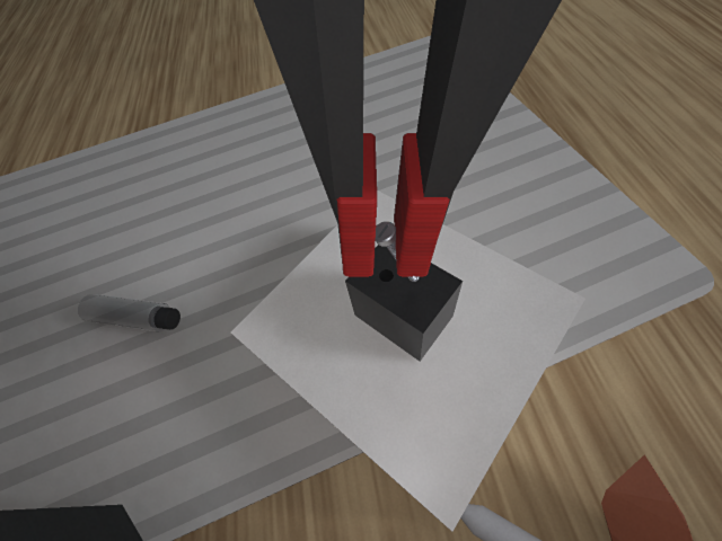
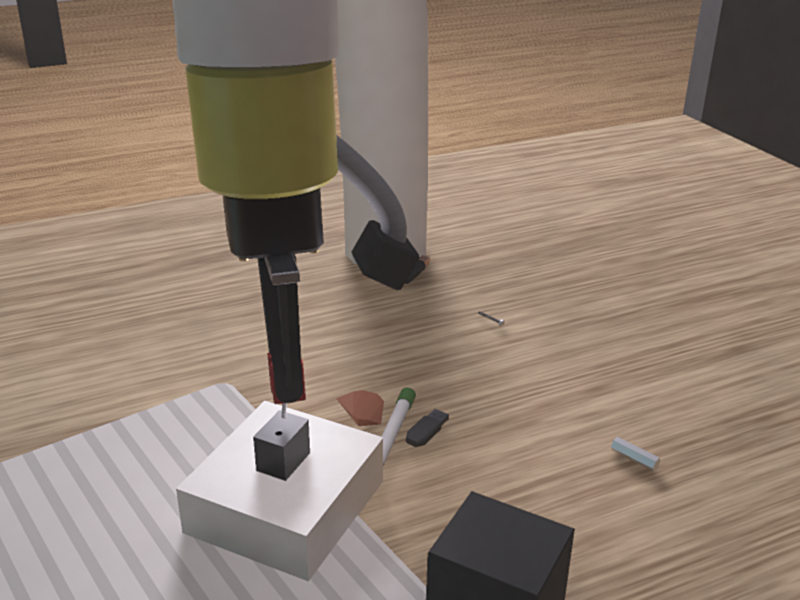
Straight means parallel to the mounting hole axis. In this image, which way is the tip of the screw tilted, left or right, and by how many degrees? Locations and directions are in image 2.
Left, 4 degrees
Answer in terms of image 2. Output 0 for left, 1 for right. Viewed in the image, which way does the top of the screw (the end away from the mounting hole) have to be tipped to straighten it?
0
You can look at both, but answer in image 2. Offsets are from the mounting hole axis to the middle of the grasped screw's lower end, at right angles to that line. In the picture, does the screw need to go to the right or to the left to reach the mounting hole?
It needs to go to the left.
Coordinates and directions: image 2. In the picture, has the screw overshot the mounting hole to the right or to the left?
It has overshot to the right.
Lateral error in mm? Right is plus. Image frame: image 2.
3.5 mm
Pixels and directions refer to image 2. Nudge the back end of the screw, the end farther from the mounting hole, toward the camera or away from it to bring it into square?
Away from it
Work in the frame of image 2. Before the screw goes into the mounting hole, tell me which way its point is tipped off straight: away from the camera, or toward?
Away
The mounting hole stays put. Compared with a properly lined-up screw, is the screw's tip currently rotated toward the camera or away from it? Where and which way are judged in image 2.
The tip is rotated 17° away from the camera.
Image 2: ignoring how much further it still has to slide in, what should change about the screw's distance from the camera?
make it closer
